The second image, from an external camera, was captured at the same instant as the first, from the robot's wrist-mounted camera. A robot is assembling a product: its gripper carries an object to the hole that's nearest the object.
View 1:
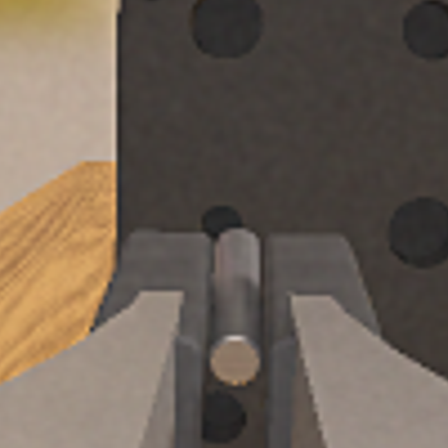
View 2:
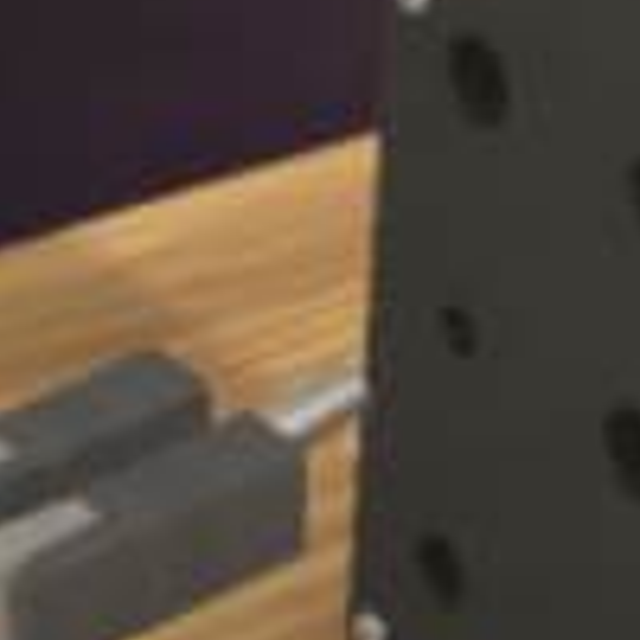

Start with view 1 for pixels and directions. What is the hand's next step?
Tilt the object's tail end 2 degrees left and 11 degrees toward the top of the picture, pivoting on its tip. Move the object 3 mm left. Then guide it straight in.
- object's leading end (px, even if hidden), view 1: [237, 247]
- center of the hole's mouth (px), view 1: [221, 226]
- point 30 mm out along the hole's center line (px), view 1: [207, 262]
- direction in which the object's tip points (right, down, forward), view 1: [0.02, -0.39, 0.92]
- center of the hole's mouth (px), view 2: [457, 332]
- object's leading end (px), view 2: [354, 386]
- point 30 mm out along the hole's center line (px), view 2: [251, 401]
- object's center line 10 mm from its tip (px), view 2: [287, 426]
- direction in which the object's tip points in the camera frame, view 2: [0.73, -0.35, 0.58]
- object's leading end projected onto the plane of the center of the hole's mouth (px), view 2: [474, 345]
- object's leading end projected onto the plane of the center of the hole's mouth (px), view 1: [242, 227]
